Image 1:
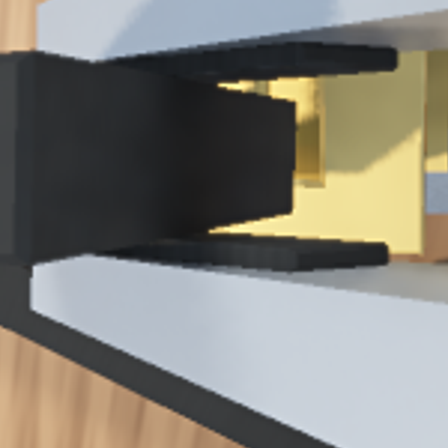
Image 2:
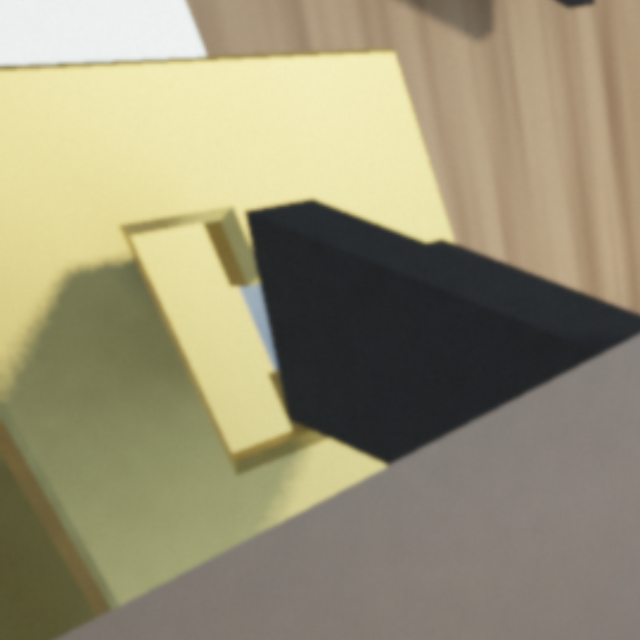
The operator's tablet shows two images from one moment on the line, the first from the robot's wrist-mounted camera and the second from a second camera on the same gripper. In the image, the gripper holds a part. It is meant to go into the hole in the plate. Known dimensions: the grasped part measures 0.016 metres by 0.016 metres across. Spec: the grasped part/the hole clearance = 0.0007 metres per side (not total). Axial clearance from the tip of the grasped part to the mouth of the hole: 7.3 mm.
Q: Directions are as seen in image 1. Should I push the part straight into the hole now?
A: Not yet. Swing the part's tail end 5° right and 18° down in the image, pivoting on its tip. Shift the part 2.6 mm up in the image. Then slide it straight in.
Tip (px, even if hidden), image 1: (233, 158)
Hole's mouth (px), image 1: (250, 127)
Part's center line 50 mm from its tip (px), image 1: (124, 158)
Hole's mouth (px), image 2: (299, 324)
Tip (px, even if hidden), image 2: (355, 291)
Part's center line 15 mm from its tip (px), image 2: (505, 352)
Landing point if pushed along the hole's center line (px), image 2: (296, 291)
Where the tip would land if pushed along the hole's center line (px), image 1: (244, 143)
